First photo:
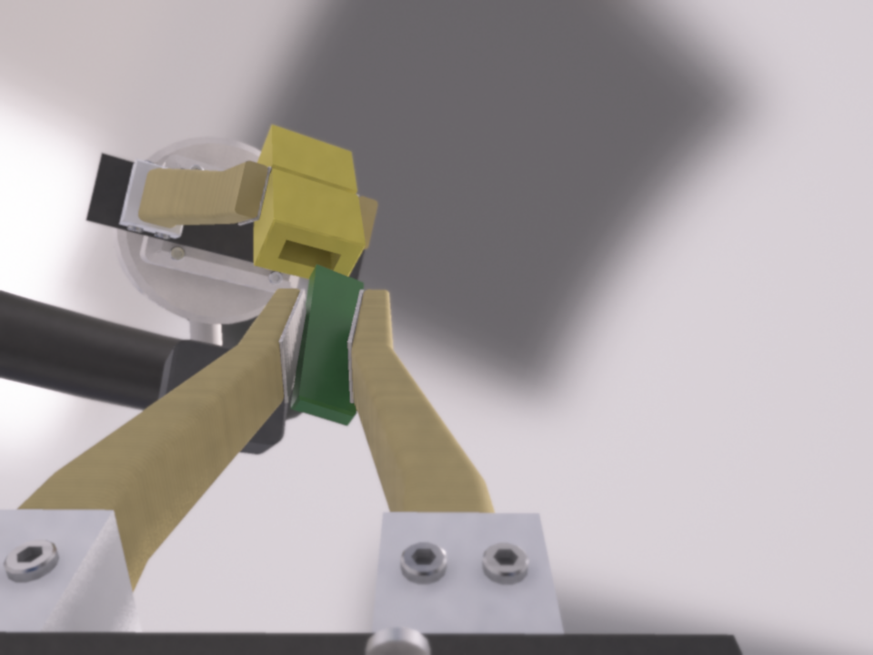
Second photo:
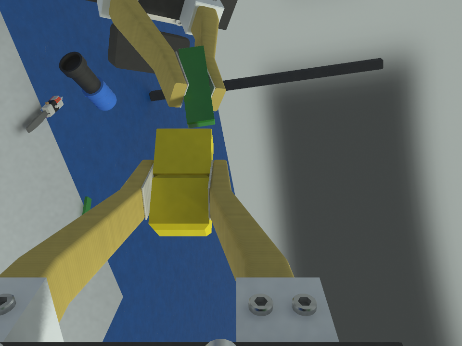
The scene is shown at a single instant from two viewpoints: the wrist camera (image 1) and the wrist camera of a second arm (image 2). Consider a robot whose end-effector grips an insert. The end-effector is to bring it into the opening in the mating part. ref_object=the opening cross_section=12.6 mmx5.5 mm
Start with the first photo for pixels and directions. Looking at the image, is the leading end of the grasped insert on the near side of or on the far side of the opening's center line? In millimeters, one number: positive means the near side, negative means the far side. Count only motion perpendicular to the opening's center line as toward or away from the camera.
-2.1
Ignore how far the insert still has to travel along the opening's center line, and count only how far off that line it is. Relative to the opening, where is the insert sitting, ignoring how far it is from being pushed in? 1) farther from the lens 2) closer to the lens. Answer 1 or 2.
1
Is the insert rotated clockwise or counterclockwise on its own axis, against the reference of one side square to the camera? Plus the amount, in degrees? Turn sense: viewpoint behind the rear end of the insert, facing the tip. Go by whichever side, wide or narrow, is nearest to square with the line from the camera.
Clockwise, 19°
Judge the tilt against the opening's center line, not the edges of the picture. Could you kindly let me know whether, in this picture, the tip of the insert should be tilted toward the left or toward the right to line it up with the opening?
The tip should be tilted toward the left.
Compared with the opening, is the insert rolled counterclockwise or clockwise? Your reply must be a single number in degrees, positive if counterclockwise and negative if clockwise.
-2
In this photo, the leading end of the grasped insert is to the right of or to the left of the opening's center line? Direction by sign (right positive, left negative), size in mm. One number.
5.4
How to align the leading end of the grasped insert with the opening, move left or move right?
Left
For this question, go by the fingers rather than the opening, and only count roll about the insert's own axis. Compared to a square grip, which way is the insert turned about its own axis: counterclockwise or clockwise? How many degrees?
Clockwise, 28°
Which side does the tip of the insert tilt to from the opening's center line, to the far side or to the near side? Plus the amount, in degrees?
Far side, 4°
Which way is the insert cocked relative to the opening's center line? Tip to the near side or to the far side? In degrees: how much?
Far side, 4°
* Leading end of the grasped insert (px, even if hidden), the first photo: [337, 278]
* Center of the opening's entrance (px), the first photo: [309, 256]
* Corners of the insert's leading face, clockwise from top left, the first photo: [318, 265], [360, 281], [355, 291], [312, 274]
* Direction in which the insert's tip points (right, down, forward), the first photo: [-0.05, -0.68, 0.73]
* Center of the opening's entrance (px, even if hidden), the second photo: [186, 136]
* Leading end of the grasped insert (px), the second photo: [201, 124]
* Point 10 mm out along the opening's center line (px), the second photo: [187, 114]
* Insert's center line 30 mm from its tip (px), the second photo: [193, 64]
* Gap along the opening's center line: 5.5 mm
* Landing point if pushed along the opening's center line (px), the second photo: [200, 136]
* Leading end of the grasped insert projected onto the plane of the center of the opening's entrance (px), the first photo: [335, 261]
